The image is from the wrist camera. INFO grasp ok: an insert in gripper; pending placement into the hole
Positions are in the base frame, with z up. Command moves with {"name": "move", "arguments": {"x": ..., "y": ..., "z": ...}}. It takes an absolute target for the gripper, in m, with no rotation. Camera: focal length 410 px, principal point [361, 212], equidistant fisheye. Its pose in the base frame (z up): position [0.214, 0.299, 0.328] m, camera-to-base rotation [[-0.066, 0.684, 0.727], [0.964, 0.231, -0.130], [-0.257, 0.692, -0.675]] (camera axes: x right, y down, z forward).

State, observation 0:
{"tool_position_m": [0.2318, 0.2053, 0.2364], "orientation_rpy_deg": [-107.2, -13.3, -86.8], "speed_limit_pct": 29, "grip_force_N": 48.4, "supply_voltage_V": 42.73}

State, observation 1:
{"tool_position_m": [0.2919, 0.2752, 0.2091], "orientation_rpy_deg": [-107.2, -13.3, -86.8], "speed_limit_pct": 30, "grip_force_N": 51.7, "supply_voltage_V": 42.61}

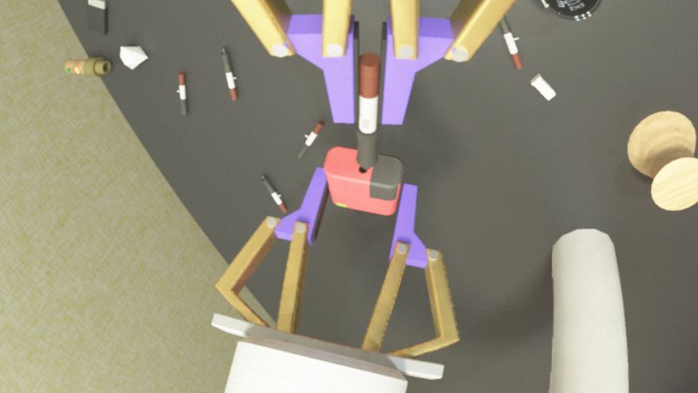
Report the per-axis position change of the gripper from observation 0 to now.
[0.0601, 0.0699, -0.0273]
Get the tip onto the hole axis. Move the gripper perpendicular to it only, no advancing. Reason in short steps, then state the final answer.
Now at [0.2919, 0.2752, 0.2091]
Move by [-0.0016, -0.0028, -0.0031]
x: 0.2919 - 0.0016 = 0.2903
y: 0.2752 - 0.0028 = 0.2724
z: 0.2091 - 0.0031 = 0.2060
Final answer: {"name": "move", "arguments": {"x": 0.2903, "y": 0.2724, "z": 0.2060}}
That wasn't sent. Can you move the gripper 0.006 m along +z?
{"name": "move", "arguments": {"x": 0.2919, "y": 0.2752, "z": 0.2151}}
